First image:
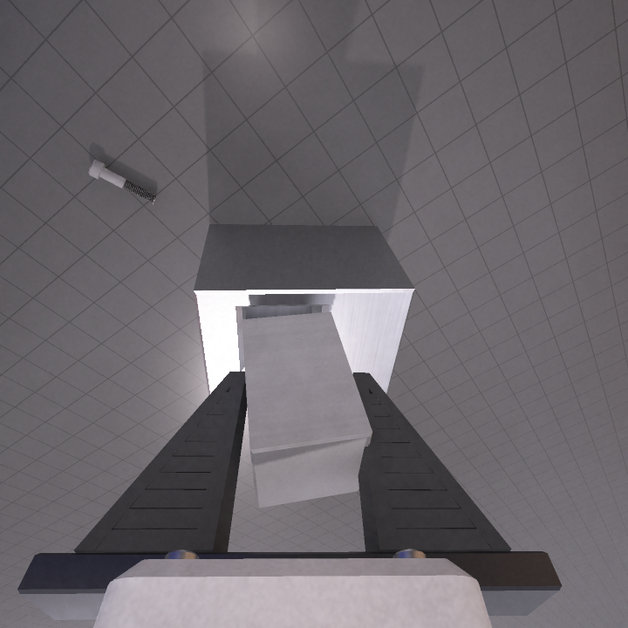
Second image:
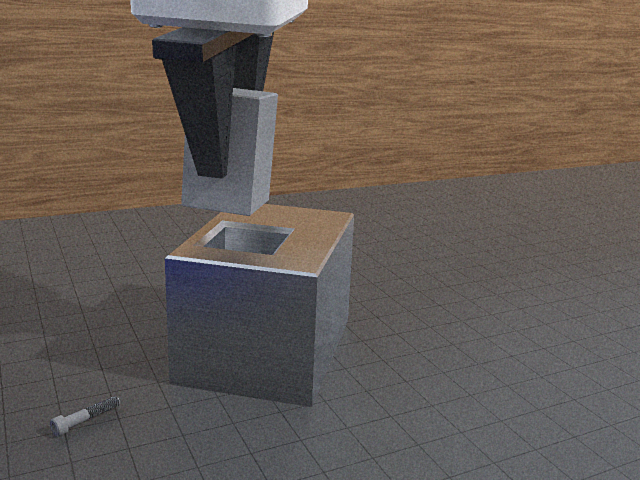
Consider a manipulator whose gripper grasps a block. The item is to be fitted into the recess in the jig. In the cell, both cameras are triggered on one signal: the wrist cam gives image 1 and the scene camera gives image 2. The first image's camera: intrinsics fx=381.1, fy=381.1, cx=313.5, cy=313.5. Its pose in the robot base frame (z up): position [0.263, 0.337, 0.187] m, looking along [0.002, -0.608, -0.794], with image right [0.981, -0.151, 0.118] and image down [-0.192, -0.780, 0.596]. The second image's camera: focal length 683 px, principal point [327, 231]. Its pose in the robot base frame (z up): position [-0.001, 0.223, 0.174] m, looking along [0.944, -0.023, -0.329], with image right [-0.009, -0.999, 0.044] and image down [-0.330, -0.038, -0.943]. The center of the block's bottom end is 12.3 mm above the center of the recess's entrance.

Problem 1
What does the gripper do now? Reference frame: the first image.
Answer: Swing the block's tail end 4° left and 3° closer to the camera, pivoting on its leading end. Shift the block 1.4 mm left and 8.1 mm farther from the camera. Then push it straight in.
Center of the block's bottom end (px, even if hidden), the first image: [287, 346]
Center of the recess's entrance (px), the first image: [282, 340]
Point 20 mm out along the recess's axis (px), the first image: [285, 381]
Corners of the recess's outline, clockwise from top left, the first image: [241, 310], [323, 309], [317, 366], [245, 369]
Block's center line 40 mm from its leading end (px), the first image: [308, 462]
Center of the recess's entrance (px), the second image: [246, 236]
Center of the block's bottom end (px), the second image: [226, 203]
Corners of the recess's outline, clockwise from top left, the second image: [199, 244], [225, 222], [288, 229], [269, 252]
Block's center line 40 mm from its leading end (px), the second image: [234, 99]
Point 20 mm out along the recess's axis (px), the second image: [246, 187]
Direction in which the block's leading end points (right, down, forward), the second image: [-0.11, 0.96, 0.27]
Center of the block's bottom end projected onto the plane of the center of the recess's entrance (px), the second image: [226, 233]
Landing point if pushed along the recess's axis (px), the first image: [284, 322]
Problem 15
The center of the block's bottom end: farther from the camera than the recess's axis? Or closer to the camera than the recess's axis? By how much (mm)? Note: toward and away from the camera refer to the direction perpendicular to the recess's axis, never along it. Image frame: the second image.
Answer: Farther, 3.4 mm
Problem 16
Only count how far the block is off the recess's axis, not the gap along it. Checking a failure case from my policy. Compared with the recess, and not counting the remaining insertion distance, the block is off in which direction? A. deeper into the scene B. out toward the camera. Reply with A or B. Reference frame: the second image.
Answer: A
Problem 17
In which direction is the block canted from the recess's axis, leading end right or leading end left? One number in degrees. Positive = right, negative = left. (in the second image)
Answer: -4
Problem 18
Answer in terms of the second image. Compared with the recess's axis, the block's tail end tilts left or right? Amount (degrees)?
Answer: Right, 4°
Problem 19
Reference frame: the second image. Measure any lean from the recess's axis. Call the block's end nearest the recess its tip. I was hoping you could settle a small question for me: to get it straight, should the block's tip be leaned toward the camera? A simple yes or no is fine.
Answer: No
